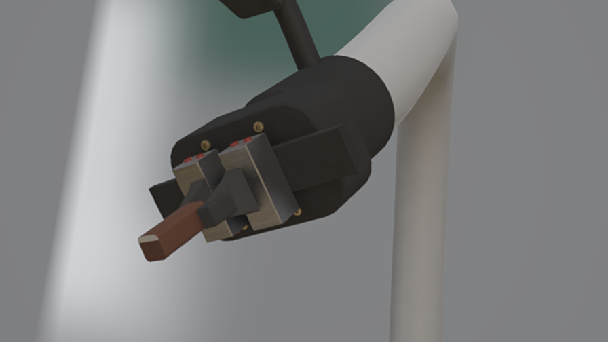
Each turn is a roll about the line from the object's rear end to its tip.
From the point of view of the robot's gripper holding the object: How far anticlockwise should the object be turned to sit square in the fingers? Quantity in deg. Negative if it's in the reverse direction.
-5
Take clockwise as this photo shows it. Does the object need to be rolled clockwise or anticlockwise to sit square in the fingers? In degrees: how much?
Anticlockwise, 5°
